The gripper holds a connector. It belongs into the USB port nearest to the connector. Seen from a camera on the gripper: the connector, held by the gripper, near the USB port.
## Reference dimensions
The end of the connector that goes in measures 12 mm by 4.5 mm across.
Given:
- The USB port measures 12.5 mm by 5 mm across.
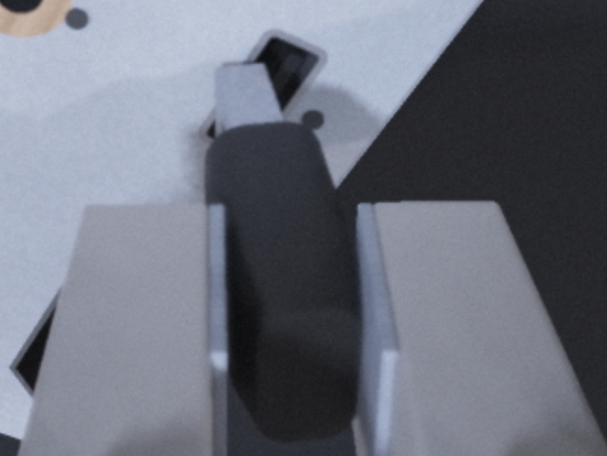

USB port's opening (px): (261, 96)
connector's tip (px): (240, 122)
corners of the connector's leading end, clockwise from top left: (214, 65), (266, 61), (264, 175), (215, 180)
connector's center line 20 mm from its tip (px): (277, 261)
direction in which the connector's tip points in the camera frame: [-0.12, -0.63, 0.76]
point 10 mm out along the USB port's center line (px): (264, 169)
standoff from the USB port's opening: 2 mm
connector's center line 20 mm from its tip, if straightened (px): (243, 280)
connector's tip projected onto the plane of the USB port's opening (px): (239, 109)
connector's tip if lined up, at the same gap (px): (262, 109)
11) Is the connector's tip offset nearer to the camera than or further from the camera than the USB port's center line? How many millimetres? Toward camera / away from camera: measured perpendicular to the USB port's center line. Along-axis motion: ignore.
1 mm further
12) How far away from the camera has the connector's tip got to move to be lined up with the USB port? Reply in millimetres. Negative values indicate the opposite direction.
-1
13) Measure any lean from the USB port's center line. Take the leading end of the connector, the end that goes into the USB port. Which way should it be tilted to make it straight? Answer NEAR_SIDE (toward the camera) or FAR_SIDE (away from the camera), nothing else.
NEAR_SIDE
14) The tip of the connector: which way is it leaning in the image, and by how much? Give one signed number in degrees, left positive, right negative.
8°
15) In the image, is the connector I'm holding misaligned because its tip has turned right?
No
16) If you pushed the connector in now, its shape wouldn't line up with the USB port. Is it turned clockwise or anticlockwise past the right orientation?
It's turned anticlockwise past it.
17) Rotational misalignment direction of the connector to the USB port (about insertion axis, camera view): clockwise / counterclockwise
counterclockwise
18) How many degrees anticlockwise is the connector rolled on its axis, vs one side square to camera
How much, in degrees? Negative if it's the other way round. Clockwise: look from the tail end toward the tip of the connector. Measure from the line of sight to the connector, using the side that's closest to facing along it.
-13
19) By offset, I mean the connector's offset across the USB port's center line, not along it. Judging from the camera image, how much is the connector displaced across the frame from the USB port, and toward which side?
2 mm toward the left
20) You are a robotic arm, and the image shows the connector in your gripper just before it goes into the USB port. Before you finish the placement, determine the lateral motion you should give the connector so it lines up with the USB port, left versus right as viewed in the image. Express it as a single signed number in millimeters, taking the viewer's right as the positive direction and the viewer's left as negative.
+2 mm
